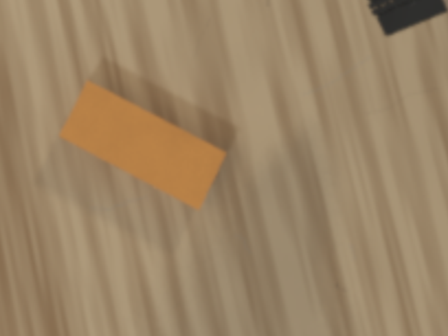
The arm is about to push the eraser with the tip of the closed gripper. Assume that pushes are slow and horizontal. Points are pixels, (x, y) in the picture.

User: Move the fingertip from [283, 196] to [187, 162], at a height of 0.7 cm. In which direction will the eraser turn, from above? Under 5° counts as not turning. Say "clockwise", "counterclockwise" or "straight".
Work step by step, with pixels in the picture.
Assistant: In the picture, it goes mostly left.
The center of mass is at [141, 144].
The push's line passes through the center of mass.
Pushing left, through the center of mass, slides it with almost no turn.
Answer: straight
